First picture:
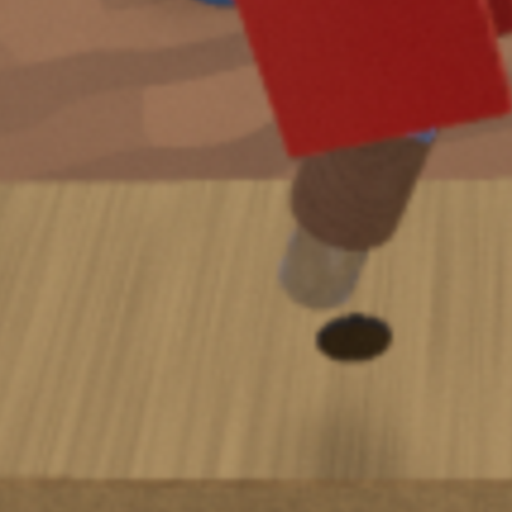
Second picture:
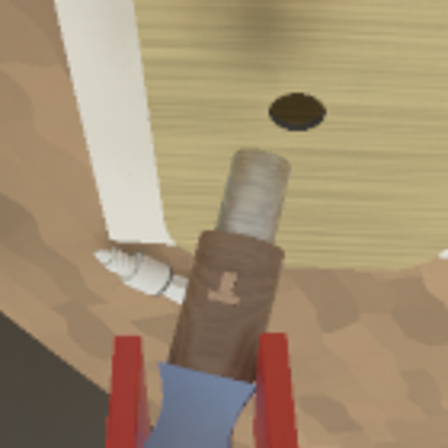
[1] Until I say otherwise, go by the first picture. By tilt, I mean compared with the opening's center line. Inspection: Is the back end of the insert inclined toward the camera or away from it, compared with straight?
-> The back end is inclined 12.9° toward the camera.
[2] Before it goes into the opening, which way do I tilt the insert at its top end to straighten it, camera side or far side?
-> Far side
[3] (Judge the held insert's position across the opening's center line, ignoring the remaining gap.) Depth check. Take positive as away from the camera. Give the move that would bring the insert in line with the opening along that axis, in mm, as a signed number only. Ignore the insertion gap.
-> +4.4
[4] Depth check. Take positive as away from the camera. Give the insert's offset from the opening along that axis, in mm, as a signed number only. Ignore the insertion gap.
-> -4.4
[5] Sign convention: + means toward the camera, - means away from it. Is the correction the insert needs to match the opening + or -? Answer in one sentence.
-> The correction is -.
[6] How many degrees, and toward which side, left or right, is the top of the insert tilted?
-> 17.8 degrees, right
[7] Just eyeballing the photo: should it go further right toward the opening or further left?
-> It should go further right.
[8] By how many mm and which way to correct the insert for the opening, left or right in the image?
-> 3.9 mm right
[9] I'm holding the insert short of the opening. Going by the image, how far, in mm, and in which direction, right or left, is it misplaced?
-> 3.9 mm, left
